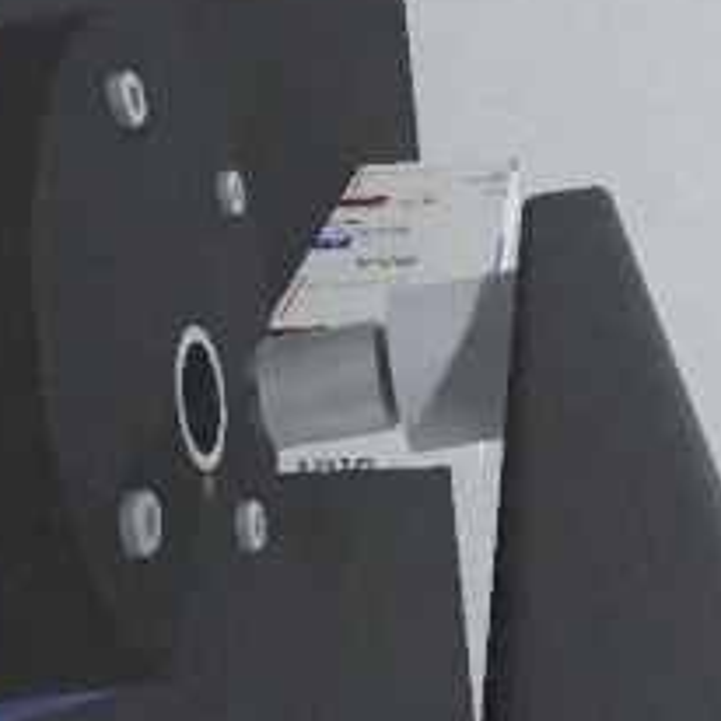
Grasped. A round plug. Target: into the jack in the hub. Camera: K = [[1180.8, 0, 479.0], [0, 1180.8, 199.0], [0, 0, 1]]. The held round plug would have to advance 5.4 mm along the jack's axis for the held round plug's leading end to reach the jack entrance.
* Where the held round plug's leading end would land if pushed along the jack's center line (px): (200,404)
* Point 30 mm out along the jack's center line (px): (513,355)
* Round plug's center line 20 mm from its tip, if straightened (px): (465,368)
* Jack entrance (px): (201,397)
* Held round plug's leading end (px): (256,396)
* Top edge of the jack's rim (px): (195,340)
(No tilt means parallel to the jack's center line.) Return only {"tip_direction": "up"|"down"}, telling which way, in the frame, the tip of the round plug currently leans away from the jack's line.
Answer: {"tip_direction": "down"}
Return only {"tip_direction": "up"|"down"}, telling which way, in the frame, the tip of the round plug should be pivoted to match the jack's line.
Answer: {"tip_direction": "up"}
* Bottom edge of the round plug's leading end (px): (262,435)
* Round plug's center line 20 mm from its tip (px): (465,360)
